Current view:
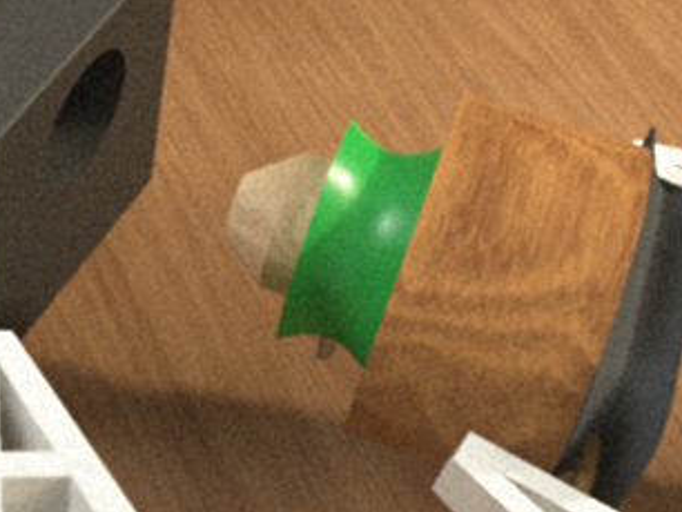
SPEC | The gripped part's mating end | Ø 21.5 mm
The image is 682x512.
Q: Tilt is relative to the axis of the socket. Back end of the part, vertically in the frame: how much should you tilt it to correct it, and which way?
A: 8°, down
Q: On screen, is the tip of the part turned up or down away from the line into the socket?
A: down
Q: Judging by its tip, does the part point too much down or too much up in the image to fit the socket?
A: down
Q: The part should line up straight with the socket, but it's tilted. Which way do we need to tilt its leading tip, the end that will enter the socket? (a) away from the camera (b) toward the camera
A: a
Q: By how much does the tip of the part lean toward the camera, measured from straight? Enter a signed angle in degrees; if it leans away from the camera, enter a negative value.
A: 6°
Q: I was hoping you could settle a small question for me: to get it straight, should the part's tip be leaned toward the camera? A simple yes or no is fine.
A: No
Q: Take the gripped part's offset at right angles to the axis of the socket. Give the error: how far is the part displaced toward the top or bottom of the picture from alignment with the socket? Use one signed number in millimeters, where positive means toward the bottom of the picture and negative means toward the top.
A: +1.5 mm
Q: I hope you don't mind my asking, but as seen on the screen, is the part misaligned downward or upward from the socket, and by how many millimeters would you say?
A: Downward, 1.5 mm
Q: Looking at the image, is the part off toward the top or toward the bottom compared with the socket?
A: It's off toward the bottom of the image.
